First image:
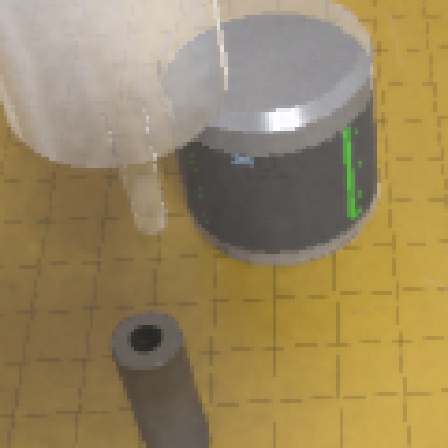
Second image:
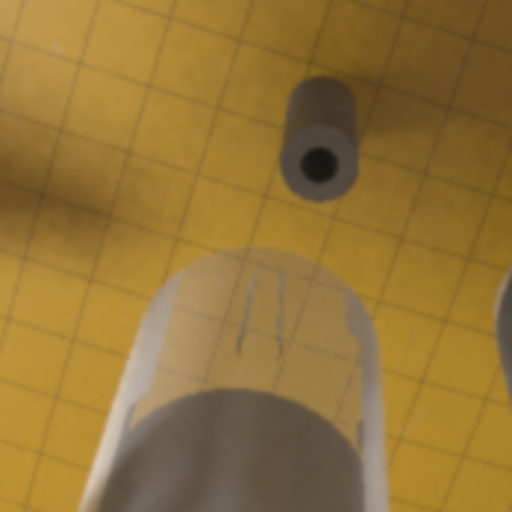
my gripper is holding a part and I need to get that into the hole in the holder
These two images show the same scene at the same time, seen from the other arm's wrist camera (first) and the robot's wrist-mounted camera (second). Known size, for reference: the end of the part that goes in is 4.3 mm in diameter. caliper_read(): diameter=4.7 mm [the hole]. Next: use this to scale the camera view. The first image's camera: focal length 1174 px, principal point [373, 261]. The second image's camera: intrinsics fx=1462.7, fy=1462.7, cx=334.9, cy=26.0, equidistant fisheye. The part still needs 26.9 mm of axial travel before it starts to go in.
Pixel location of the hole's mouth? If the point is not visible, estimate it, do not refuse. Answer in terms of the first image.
[145, 338]

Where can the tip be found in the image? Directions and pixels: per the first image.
[152, 223]

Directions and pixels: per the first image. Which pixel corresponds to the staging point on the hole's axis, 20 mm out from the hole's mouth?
[116, 242]

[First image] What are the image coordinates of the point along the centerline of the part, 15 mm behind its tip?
[128, 130]

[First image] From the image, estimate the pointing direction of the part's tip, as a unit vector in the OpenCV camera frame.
[0.02, 0.63, 0.77]

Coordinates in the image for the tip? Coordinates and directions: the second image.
[268, 278]

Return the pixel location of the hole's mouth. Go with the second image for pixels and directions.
[319, 165]

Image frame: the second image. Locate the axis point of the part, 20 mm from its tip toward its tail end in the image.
[258, 356]

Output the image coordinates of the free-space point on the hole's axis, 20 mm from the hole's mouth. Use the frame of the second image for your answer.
[317, 217]

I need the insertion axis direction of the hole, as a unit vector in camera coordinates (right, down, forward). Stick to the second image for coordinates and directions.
[0.00, -0.19, 0.98]

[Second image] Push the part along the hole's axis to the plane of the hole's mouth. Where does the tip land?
[278, 200]

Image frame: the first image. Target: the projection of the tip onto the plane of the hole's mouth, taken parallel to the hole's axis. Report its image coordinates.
[188, 356]

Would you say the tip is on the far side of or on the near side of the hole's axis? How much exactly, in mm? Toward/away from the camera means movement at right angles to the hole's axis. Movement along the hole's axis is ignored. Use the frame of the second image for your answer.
5.0 mm to the far side

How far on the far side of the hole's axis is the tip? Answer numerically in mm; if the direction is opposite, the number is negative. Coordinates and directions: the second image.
5.0

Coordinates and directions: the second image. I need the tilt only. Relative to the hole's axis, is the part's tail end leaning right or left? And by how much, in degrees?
0.3° left

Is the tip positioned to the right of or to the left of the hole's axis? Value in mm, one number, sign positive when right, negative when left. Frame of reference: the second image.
-4.7
